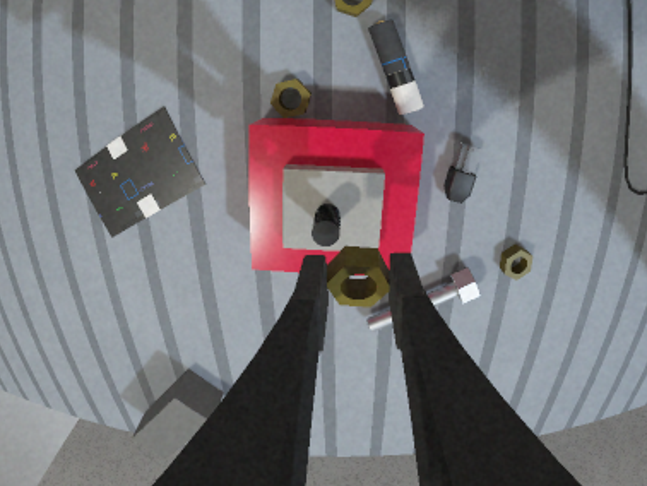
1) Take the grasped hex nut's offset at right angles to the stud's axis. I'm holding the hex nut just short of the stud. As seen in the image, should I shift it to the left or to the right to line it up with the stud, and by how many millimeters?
To the left, 12.6 mm

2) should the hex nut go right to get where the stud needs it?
no

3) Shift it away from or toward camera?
Toward

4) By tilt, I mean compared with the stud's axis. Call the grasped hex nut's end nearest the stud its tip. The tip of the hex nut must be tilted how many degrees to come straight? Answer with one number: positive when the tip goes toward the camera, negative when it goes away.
-15°

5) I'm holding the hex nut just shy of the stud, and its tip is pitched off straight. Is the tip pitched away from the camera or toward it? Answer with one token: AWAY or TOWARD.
TOWARD
